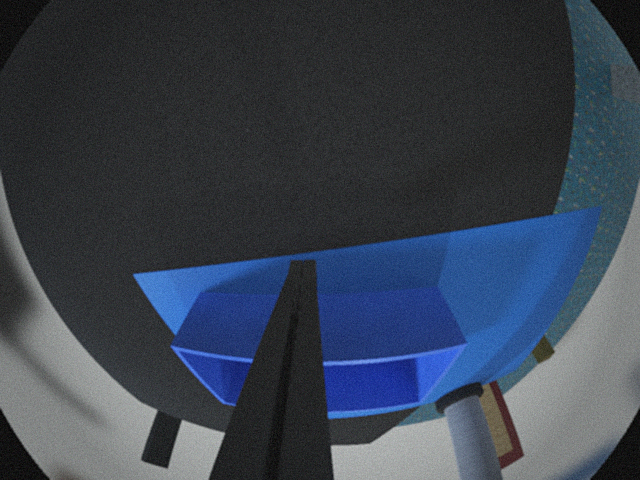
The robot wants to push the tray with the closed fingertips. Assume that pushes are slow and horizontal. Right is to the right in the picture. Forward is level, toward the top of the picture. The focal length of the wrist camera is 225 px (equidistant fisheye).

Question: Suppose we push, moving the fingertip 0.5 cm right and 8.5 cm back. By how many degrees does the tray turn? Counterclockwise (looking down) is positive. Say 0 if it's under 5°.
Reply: 0
